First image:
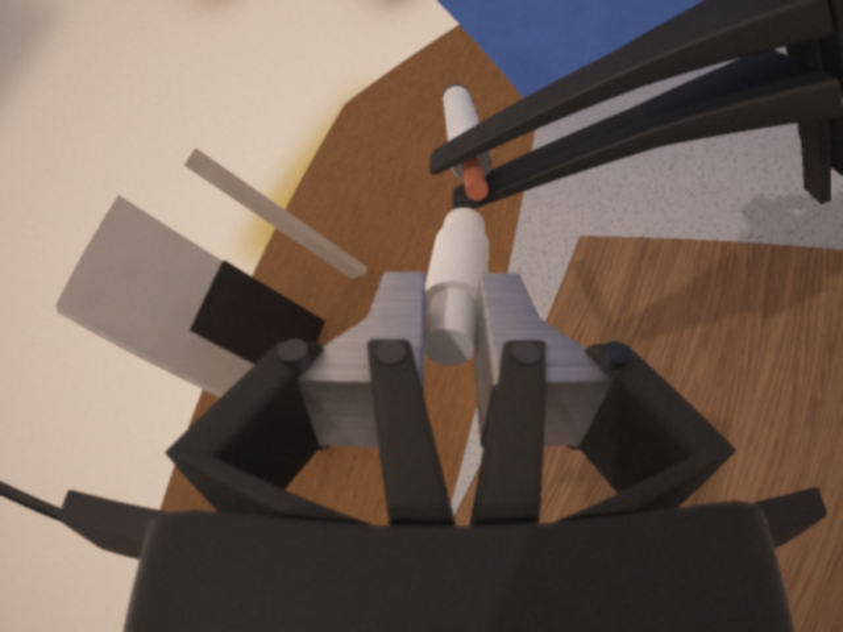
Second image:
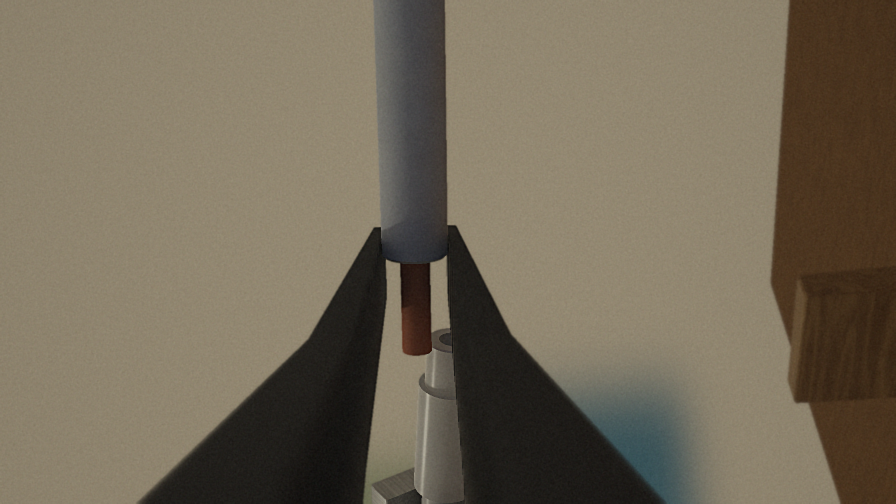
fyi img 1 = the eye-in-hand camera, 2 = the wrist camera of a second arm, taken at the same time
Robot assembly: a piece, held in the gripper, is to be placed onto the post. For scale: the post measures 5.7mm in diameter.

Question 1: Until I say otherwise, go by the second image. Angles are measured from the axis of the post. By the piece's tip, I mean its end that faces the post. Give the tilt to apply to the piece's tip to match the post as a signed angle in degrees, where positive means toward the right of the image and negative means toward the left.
-4°

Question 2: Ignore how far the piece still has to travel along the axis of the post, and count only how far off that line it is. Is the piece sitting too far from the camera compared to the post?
Yes

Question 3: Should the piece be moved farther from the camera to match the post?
No

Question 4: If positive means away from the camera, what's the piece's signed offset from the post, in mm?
+7.7 mm

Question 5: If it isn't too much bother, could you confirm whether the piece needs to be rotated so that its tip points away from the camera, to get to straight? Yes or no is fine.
Yes

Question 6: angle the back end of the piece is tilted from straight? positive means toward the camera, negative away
-6°

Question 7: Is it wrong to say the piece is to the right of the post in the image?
No

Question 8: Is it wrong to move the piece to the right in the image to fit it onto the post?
Yes
